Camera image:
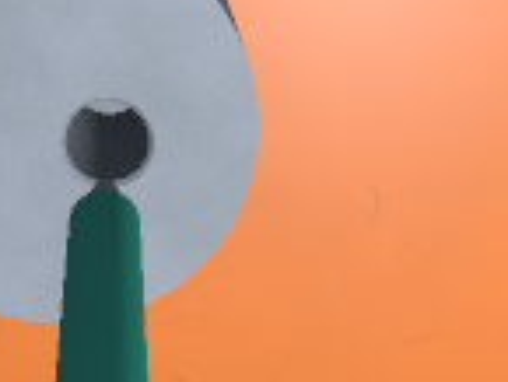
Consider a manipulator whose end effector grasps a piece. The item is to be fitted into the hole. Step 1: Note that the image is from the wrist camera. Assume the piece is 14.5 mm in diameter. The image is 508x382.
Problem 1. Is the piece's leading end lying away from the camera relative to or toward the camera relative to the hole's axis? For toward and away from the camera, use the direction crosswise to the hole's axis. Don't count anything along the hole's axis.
away
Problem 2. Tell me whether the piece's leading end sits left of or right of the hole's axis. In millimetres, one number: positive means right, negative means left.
-0.2
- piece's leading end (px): (105, 176)
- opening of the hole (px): (107, 144)
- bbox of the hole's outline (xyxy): [65, 102, 149, 184]
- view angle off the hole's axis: 23 deg
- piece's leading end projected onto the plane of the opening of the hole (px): (105, 165)
